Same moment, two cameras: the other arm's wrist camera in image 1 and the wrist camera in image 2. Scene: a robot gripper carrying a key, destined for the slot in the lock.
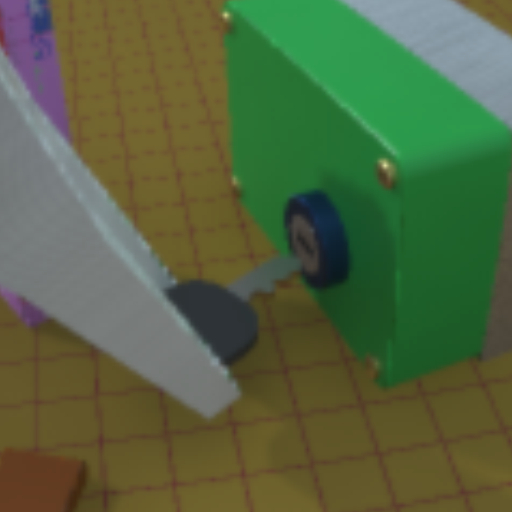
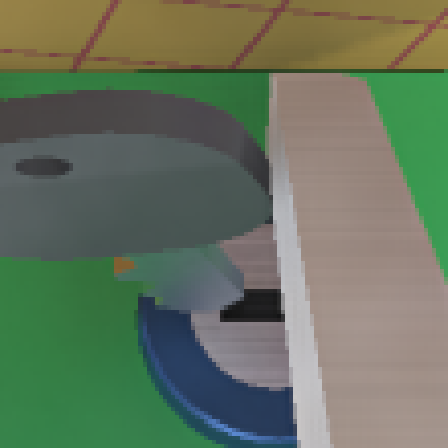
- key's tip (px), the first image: (297, 261)
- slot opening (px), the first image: (304, 243)
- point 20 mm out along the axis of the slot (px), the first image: (225, 267)
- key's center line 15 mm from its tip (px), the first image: (249, 292)
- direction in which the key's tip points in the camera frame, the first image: [0.80, -0.43, 0.41]
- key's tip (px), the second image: (205, 299)
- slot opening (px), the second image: (271, 304)
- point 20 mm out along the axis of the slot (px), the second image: (294, 237)
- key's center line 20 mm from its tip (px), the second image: (131, 229)
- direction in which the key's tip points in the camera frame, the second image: [0.33, 0.47, 0.82]
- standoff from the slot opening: 5 mm
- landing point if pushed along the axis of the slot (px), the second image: (202, 313)
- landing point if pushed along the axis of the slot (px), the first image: (316, 255)

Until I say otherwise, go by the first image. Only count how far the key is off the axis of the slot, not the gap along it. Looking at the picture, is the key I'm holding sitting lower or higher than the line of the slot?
lower

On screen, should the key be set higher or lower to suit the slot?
higher

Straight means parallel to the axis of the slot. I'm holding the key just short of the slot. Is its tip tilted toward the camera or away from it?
Away from the camera.

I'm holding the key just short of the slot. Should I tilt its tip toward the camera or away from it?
Toward the camera.

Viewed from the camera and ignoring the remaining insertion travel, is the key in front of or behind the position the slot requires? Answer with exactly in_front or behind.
in_front

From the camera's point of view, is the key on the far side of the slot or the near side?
The near side

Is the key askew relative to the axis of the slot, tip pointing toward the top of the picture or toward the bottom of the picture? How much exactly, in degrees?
up, 13°

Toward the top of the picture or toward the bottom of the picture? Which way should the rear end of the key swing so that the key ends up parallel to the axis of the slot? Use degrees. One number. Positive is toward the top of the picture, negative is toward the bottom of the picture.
13

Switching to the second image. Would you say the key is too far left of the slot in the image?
Yes

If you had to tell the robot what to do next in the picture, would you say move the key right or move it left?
I'd say move it right.
